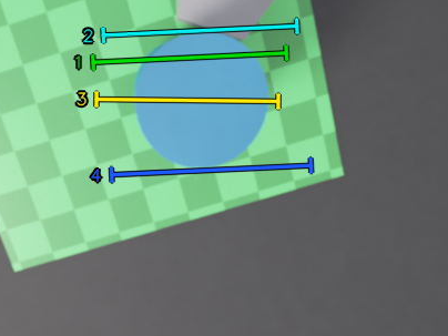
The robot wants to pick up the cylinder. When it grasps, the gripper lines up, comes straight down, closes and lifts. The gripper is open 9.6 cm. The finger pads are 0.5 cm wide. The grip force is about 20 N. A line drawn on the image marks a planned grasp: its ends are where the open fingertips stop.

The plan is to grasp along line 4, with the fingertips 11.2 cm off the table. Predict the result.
The fingers miss it, and close on air.
